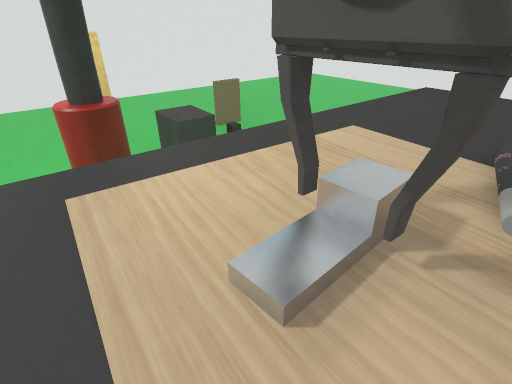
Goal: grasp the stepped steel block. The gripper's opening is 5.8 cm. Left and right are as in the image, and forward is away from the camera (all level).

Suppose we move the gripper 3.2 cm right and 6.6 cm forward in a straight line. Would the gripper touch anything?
Yes.
